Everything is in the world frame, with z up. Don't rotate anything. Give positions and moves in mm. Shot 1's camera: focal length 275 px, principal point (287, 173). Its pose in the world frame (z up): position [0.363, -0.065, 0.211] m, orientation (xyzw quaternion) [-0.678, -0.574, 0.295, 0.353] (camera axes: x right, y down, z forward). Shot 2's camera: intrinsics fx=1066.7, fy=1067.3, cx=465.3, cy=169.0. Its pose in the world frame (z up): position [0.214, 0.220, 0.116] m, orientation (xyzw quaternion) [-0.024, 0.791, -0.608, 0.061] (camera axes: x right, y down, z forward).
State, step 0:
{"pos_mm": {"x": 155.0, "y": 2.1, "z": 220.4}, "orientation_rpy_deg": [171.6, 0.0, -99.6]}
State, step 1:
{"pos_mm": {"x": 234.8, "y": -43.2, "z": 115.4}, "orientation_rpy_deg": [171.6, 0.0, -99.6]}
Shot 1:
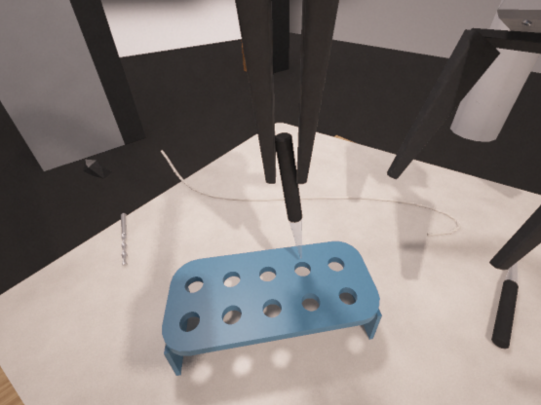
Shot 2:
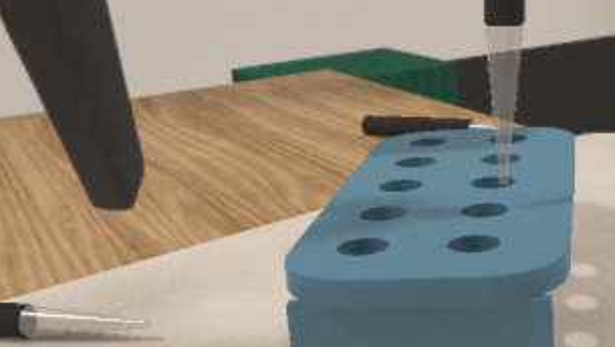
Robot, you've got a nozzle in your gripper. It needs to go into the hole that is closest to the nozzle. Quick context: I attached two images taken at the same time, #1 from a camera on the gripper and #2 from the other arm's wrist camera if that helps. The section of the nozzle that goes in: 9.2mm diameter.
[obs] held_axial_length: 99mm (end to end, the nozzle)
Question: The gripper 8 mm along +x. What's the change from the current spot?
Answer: {"x": 8.0, "y": 0.0, "z": 0.0}
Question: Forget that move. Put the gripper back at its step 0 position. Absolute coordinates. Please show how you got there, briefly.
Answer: Now at {"x": 234.8, "y": -43.2, "z": 115.4}
Move by {"x": -79.8, "y": 45.3, "z": 105.0}
x: 234.8 - 79.8 = 155.0
y: -43.2 + 45.3 = 2.1
z: 115.4 + 105.0 = 220.4
Final answer: {"x": 155.0, "y": 2.1, "z": 220.4}
